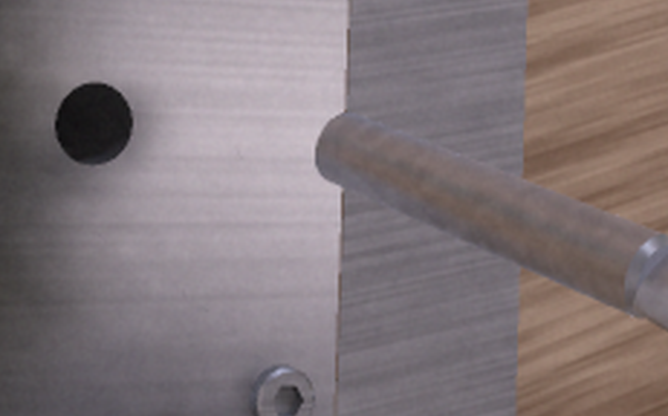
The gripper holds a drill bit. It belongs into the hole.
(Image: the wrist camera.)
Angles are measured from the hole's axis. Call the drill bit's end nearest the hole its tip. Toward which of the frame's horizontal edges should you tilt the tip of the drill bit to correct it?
Toward the bottom edge

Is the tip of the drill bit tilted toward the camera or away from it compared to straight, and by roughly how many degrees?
Toward the camera, 14°

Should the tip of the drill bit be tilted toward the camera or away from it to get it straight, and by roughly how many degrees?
Away from the camera, 14°

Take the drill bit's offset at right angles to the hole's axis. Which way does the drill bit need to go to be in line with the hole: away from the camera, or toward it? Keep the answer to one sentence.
It needs to go toward the camera.

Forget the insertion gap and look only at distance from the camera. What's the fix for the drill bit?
Move it toward the camera.

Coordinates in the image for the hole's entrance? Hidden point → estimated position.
(94, 123)

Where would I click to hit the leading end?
(337, 145)

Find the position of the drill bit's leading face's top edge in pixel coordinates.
(345, 117)

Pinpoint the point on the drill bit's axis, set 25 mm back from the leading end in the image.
(631, 267)

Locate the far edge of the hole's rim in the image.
(132, 128)

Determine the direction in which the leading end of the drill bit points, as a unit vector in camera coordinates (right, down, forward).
[-0.61, -0.18, 0.77]

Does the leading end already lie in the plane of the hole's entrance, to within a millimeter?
no

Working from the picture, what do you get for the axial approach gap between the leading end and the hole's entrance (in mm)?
18.4 mm

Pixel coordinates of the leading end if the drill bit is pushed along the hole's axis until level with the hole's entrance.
(219, 131)

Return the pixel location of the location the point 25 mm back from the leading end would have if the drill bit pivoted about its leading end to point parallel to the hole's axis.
(566, 173)
